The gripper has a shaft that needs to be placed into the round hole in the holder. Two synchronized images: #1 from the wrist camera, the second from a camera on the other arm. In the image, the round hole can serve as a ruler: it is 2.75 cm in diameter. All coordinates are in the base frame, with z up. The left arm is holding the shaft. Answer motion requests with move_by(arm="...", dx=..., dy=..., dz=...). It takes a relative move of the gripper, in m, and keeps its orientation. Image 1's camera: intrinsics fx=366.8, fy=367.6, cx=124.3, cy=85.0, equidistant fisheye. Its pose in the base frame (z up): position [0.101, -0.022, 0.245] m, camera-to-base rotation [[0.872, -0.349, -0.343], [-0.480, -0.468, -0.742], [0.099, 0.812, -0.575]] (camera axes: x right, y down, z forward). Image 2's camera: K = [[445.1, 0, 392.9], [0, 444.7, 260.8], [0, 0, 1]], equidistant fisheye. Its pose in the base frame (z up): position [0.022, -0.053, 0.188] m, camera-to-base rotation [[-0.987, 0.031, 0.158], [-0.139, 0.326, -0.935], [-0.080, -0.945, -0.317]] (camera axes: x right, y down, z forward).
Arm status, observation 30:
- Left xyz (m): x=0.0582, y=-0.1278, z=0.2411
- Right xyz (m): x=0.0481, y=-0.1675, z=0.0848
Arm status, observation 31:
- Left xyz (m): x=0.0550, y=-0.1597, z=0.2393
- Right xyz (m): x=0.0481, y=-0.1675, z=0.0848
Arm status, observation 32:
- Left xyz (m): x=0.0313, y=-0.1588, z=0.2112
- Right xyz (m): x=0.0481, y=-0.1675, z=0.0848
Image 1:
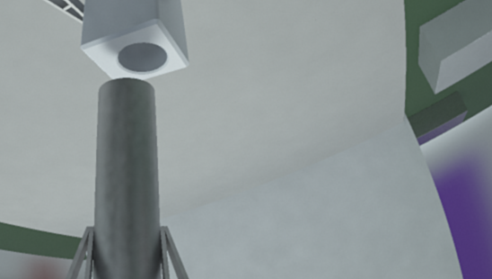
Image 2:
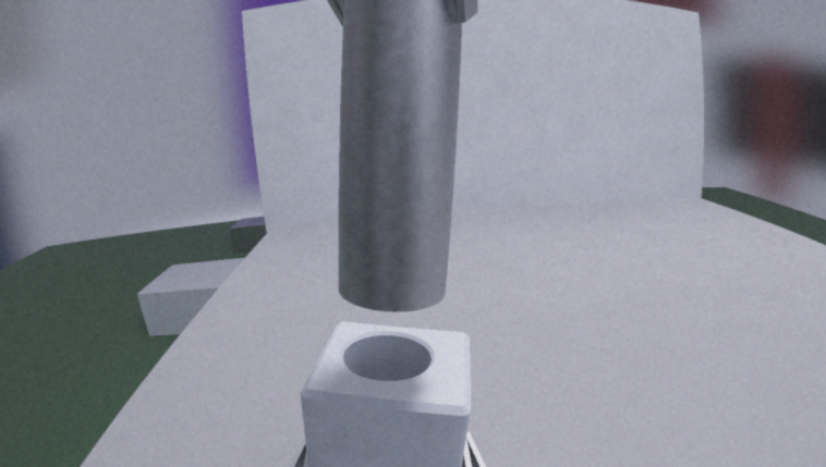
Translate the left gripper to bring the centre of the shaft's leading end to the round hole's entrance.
move_by(arm="left", dx=0.0057, dy=-0.0138, dz=-0.0274)
